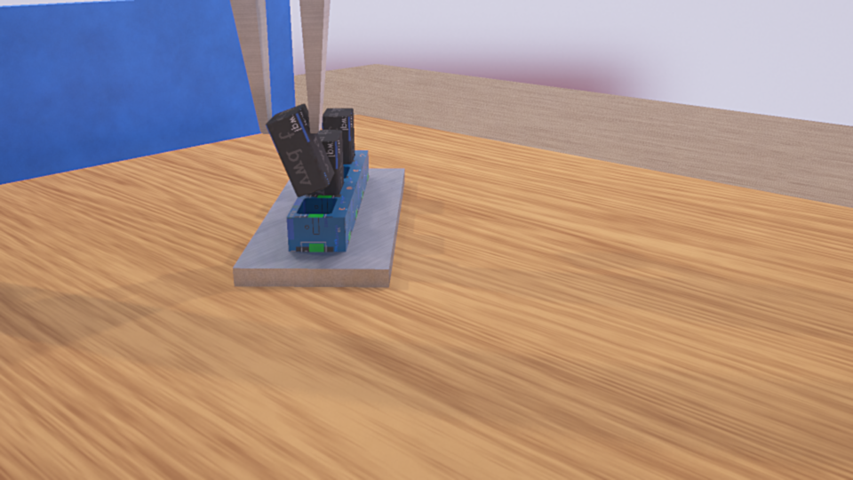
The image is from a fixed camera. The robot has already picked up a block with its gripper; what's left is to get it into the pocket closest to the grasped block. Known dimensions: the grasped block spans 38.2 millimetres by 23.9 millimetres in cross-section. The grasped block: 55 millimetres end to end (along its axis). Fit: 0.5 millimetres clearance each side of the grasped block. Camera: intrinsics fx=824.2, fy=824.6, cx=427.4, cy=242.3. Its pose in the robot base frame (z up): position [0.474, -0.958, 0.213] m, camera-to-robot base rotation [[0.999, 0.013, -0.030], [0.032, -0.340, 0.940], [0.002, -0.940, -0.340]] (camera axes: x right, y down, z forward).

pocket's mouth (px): (317, 205)
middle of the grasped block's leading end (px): (316, 185)
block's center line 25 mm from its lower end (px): (302, 152)
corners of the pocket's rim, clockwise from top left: (304, 197), (338, 197), (331, 214), (295, 214)
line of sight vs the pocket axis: 73°
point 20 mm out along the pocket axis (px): (316, 178)
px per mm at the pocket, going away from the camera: 0.4
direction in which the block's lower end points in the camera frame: [0.35, 0.88, 0.31]

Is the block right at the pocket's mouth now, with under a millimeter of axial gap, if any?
no
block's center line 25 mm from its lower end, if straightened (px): (314, 150)
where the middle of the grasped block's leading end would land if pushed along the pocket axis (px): (317, 204)

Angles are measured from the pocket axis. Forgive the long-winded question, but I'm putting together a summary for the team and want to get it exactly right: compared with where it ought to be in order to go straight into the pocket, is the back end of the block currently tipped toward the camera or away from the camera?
Away

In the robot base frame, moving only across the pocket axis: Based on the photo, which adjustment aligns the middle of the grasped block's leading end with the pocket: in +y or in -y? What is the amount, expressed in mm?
2 mm -y

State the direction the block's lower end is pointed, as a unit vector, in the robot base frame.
[0.35, 0.00, -0.94]

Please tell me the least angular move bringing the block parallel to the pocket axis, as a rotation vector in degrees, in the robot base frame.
[0, 20, 0]

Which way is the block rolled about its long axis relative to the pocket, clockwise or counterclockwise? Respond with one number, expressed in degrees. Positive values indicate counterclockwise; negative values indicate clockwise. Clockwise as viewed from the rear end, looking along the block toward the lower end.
0

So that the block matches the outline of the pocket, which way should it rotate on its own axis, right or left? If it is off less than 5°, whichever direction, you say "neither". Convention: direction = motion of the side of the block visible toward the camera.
neither

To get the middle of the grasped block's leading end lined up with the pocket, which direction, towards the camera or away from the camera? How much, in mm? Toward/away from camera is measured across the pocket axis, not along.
Hard to tell from this view: somewhere between 10 mm towards and 0 mm. A closer look or another angle would help.

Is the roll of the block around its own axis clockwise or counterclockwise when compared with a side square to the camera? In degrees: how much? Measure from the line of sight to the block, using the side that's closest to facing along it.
14° clockwise

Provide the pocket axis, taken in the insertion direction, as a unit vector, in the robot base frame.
[0.00, 0.00, -1.00]

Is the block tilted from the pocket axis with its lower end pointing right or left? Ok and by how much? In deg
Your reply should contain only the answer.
20° right

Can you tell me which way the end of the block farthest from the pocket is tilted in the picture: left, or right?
Left
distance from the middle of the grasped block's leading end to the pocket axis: 3 mm
